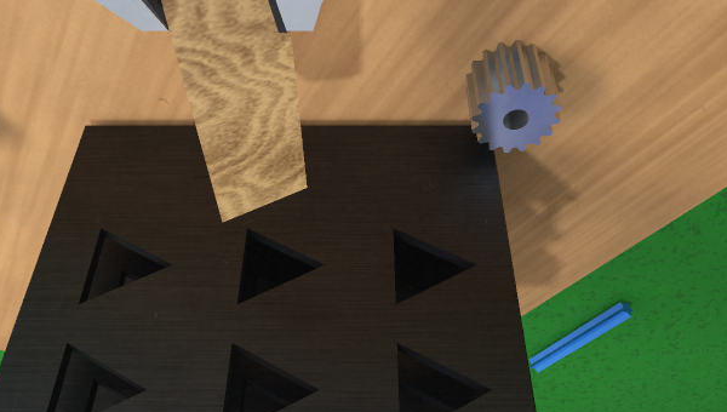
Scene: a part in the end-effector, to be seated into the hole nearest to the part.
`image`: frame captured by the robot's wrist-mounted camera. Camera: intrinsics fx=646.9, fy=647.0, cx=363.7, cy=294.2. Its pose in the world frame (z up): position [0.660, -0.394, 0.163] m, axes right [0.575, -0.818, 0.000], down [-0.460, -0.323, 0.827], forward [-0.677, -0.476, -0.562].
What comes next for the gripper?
It's lined up and straight, so slide it straight in.
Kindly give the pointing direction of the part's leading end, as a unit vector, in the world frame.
[-0.82, -0.58, 0.00]
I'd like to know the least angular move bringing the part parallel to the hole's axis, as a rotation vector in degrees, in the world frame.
[0, 0, 0]
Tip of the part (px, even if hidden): (255, 191)
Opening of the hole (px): (269, 264)
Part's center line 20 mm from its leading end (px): (241, 124)
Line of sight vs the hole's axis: 38°
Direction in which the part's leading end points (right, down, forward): [0.00, 0.56, 0.83]
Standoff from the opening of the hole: 28.5 mm
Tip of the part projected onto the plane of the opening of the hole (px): (269, 264)
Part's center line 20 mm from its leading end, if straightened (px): (241, 124)
